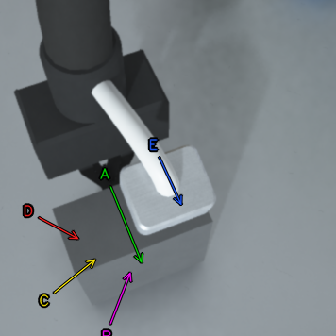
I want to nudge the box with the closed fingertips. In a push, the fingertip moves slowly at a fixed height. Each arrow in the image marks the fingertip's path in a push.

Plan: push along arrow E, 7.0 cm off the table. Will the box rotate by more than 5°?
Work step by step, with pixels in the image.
The push goes from [159, 157] to [180, 204].
In the image, it goes mostly down.
The center of mass is at [135, 237]. Projected to the push's height, it's at [133, 227].
The push's line passes right of the center of mass.
Pushing down, right of the center of mass, turns it clockwise.
Answer: Yes.
